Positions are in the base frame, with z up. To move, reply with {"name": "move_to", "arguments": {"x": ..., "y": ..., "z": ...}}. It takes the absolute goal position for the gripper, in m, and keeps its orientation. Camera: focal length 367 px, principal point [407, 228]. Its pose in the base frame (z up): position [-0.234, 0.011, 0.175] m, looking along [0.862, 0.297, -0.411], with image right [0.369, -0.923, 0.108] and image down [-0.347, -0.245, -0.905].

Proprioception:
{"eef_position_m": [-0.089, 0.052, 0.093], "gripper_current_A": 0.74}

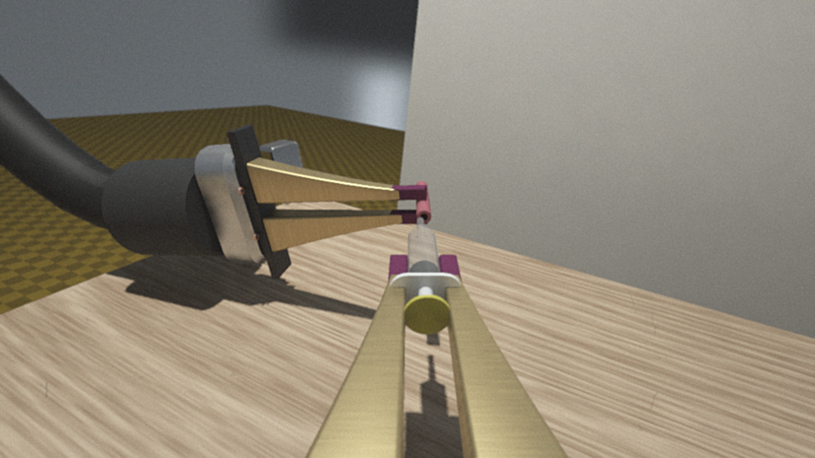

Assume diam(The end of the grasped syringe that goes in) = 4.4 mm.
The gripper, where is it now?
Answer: [-0.089, 0.052, 0.093]
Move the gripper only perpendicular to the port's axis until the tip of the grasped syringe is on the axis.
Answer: {"name": "move_to", "arguments": {"x": -0.088, "y": 0.049, "z": 0.091}}
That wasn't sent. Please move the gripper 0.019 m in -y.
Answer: {"name": "move_to", "arguments": {"x": -0.089, "y": 0.033, "z": 0.093}}
